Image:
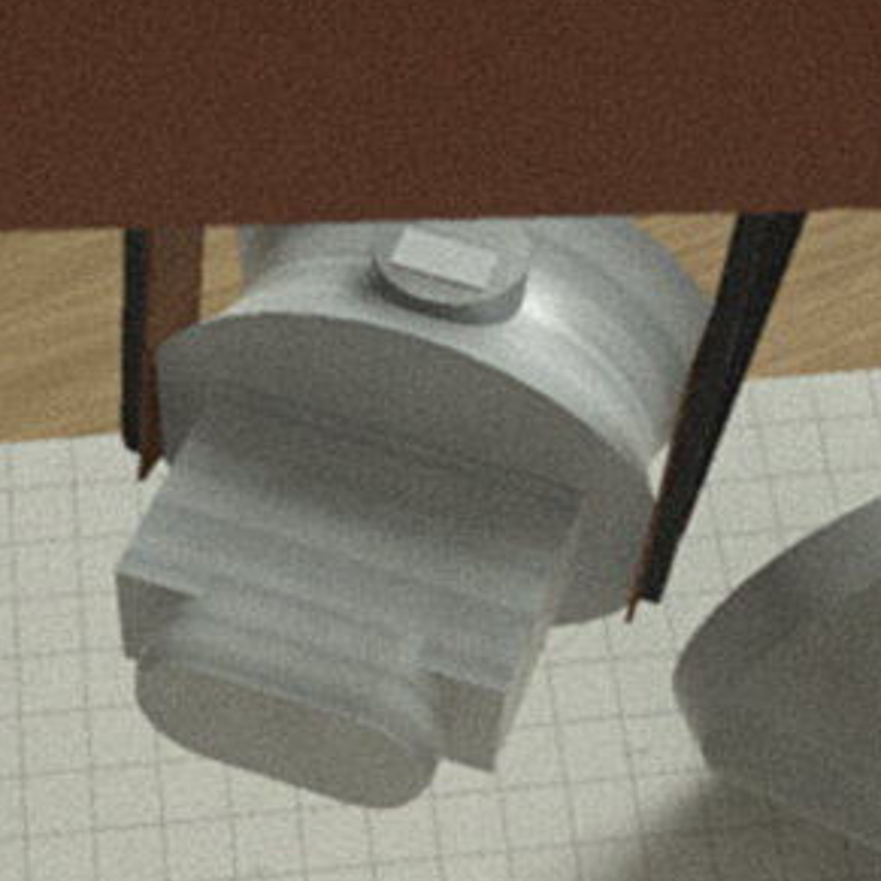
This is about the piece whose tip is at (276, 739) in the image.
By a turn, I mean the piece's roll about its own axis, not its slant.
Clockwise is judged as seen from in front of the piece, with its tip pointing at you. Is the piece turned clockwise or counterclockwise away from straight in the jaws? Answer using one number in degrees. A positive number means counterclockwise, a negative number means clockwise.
0
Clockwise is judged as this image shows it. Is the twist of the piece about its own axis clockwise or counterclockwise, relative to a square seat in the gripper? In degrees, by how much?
0°
